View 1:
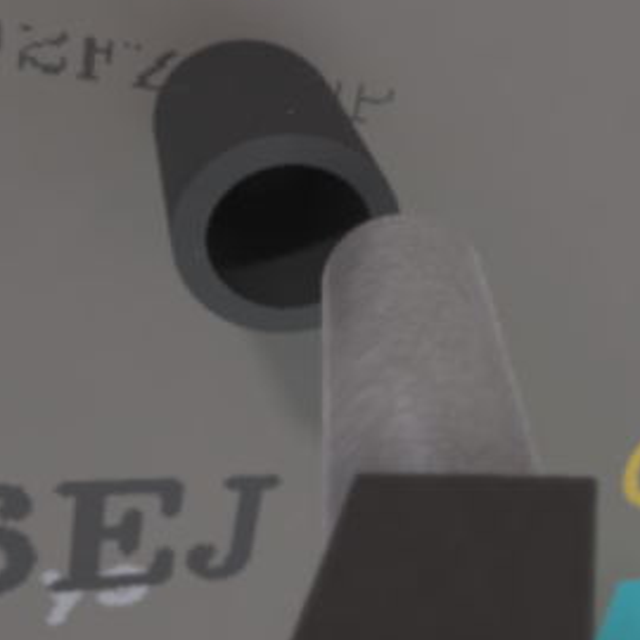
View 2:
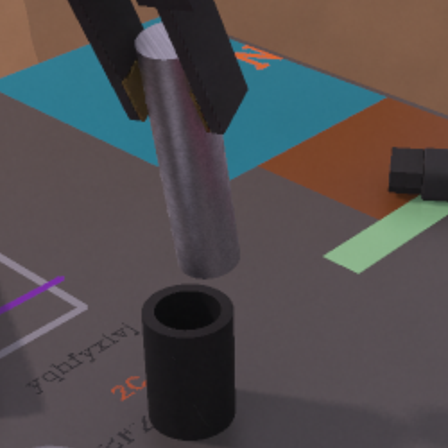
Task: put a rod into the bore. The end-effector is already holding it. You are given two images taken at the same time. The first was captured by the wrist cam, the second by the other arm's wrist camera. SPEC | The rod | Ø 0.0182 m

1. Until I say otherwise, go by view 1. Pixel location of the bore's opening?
(292, 238)
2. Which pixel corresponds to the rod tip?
(404, 285)
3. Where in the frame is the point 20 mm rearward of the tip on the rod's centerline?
(419, 382)
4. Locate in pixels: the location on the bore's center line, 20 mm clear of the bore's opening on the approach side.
(323, 322)
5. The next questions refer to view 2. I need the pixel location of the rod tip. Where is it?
(209, 257)
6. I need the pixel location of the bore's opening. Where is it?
(187, 310)
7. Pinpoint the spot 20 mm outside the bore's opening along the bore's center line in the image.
(185, 251)
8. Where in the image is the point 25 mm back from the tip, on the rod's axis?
(197, 189)
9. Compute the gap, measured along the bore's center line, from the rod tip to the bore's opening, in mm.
12.5
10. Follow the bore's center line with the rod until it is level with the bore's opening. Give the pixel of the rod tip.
(210, 293)
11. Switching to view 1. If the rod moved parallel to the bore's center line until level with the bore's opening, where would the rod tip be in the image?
(379, 238)
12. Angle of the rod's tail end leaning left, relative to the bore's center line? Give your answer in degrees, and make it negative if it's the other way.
+9.5
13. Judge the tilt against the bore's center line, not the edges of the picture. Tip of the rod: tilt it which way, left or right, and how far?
9.5° to the left
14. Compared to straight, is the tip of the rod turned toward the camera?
No
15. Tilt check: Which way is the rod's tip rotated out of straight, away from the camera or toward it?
The tip is rotated 3.8° away from the camera.
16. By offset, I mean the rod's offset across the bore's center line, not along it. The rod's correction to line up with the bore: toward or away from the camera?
Toward
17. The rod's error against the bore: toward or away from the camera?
Away
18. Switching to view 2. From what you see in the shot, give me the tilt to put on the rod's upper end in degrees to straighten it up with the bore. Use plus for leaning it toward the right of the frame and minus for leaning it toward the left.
6.1°
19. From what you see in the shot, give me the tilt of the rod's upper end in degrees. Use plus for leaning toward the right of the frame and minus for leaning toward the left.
-6.1°
